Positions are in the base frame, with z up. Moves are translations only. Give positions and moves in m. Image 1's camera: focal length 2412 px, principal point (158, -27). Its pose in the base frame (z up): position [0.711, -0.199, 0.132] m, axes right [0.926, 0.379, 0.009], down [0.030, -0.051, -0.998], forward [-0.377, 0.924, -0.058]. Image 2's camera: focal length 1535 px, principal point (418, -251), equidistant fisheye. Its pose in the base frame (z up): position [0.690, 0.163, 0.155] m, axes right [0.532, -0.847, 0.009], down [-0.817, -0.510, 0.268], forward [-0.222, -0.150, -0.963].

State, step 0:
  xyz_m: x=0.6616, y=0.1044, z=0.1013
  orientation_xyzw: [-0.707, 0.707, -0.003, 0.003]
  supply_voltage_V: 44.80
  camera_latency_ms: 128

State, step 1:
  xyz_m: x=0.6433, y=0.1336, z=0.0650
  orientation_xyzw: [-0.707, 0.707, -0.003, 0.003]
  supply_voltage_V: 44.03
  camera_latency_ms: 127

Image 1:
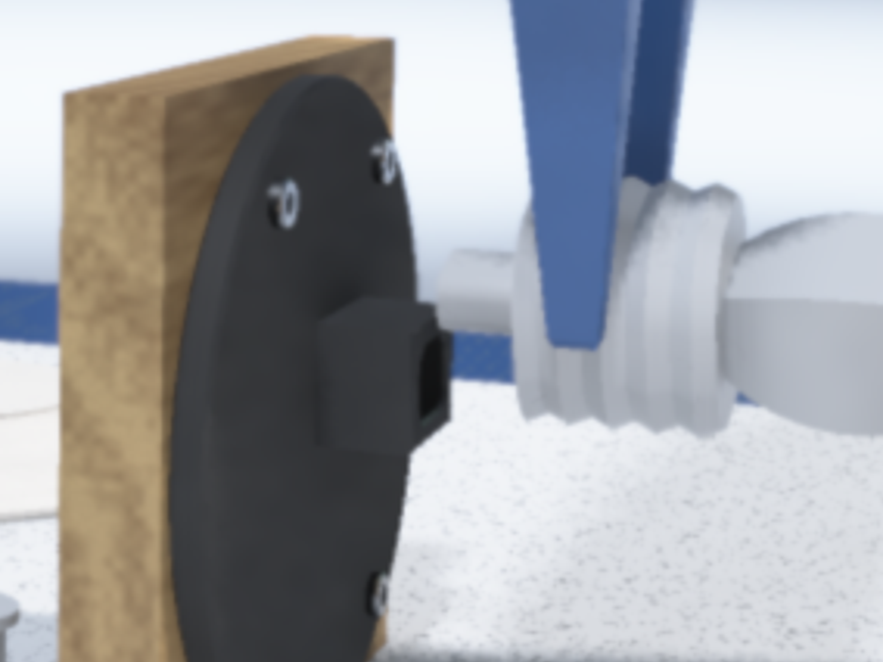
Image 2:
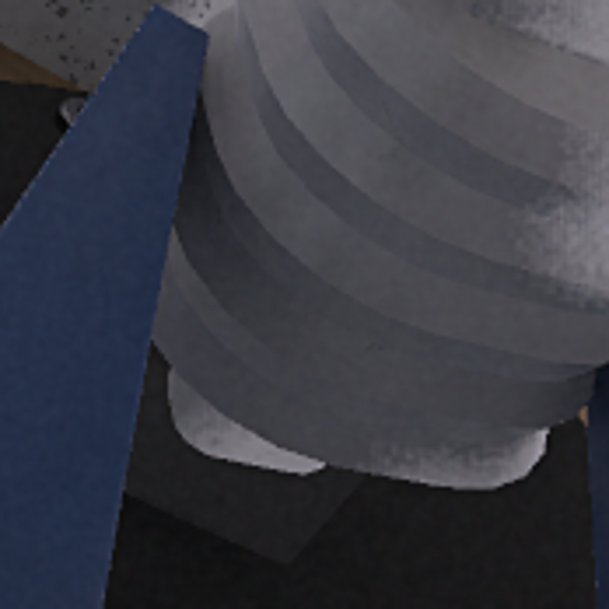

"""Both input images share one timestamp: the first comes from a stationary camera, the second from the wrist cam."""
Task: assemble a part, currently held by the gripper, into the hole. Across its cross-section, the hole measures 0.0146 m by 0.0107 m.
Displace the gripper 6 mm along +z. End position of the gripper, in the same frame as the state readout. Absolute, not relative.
x=0.6433, y=0.1336, z=0.0710

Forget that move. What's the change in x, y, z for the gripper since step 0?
x=-0.0183, y=0.0292, z=-0.0363

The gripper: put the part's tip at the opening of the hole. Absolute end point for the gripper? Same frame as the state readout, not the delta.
x=0.6419, y=0.1322, z=0.0521

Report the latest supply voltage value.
44.03 V
